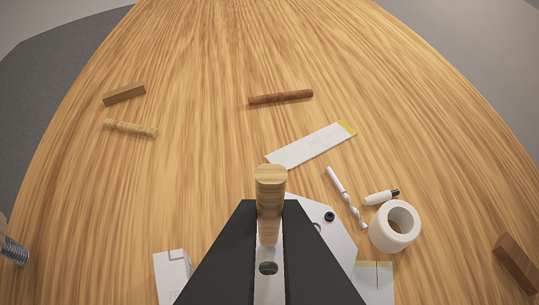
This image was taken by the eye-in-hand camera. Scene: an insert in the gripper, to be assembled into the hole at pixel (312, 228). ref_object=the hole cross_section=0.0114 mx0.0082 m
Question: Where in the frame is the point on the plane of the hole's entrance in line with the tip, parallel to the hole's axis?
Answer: [268, 243]
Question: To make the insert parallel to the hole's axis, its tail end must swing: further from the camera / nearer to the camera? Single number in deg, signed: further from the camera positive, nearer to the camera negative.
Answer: 5
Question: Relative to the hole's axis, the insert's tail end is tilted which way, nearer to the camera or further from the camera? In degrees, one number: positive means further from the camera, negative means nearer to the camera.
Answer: -5
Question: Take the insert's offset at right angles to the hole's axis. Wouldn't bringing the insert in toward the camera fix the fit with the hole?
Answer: No
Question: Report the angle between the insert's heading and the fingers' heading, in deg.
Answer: 61
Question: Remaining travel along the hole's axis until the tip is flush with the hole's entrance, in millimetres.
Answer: 5.0 mm
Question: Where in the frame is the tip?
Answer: [268, 240]
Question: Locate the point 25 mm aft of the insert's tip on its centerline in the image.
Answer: [268, 227]
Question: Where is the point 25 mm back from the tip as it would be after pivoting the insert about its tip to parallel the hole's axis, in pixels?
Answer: [269, 223]
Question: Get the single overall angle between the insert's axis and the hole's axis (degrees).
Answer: 5
